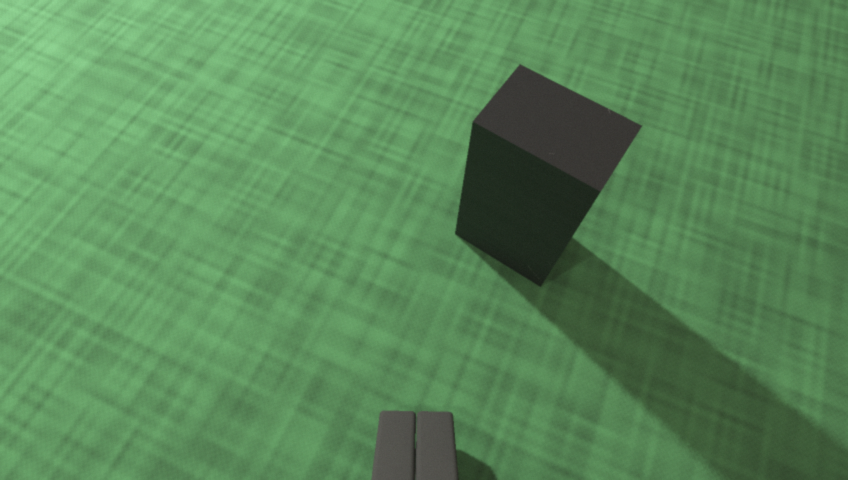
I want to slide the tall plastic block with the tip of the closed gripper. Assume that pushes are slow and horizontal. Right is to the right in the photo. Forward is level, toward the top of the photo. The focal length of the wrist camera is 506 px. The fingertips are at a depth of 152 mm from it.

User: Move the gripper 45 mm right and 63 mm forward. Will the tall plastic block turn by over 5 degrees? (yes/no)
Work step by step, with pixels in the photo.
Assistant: The push goes from (416, 424) to (544, 236).
In the photo, it goes mostly up.
The center of mass is at (531, 189). Projected to the push's height, it's at (515, 229).
The push's line passes right of the center of mass.
Pushing up, right of the center of mass, turns it counterclockwise.
Answer: yes

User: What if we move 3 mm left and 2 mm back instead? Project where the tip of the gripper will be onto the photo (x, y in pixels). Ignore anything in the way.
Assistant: (407, 430)

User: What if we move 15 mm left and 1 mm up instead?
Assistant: (367, 424)
